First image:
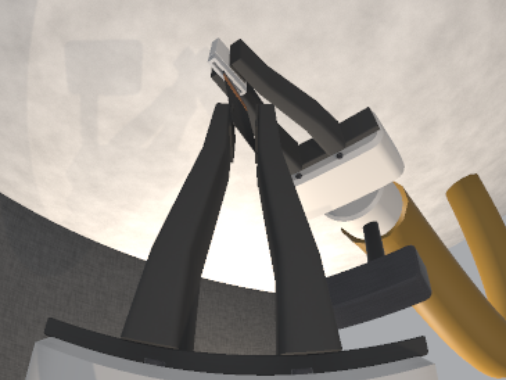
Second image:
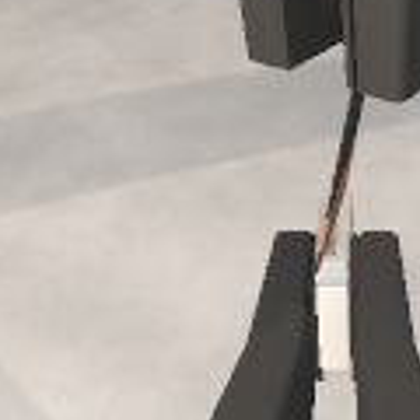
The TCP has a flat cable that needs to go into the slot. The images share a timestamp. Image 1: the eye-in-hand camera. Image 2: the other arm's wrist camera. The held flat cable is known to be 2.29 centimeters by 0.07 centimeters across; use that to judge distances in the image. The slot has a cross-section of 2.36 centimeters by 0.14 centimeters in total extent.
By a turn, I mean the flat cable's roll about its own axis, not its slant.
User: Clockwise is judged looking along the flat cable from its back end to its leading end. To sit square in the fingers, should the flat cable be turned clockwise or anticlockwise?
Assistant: Clockwise
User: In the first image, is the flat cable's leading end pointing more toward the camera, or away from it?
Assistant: Away
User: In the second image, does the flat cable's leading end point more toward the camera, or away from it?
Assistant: Away
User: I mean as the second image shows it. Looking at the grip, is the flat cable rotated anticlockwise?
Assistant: Yes
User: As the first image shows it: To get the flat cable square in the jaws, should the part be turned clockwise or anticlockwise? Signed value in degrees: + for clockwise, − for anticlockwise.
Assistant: 29
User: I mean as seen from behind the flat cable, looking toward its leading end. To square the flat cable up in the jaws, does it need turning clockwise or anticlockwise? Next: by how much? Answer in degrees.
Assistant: 29° clockwise
